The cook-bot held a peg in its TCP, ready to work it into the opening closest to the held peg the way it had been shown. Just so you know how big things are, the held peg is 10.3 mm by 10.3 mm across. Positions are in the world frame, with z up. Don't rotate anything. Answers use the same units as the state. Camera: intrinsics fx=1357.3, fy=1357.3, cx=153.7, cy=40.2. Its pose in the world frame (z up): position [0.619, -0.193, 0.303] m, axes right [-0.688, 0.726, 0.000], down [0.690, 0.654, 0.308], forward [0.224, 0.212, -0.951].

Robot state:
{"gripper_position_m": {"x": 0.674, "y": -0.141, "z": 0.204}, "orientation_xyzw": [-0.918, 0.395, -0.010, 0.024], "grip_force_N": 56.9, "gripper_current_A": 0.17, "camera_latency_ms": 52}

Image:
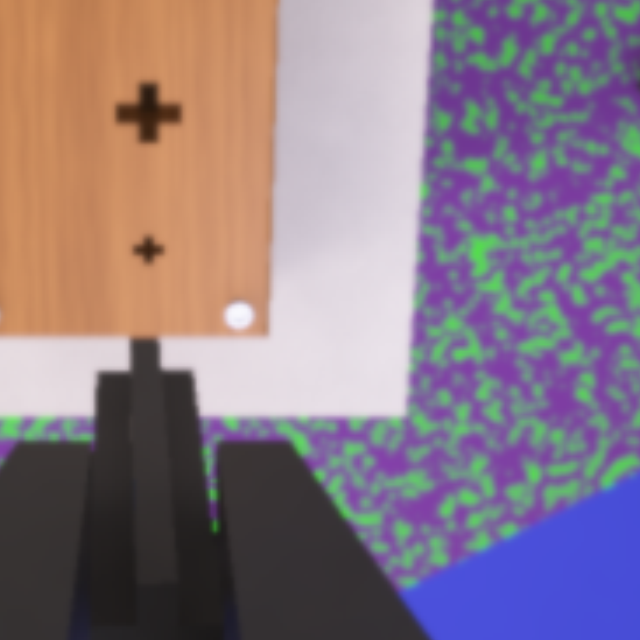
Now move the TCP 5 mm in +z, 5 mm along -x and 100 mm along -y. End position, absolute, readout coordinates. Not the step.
{"x": 0.669, "y": -0.241, "z": 0.209}
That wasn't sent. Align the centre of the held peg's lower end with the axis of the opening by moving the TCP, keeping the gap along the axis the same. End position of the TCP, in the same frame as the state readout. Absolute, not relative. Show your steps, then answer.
Now at {"x": 0.674, "y": -0.141, "z": 0.204}
Move by {"x": 0.002, "y": 0.002, "z": 0.000}
x: 0.674 + 0.002 = 0.676
y: -0.141 + 0.002 = -0.139
z: 0.204 + 0.000 = 0.204
=> {"x": 0.676, "y": -0.139, "z": 0.204}
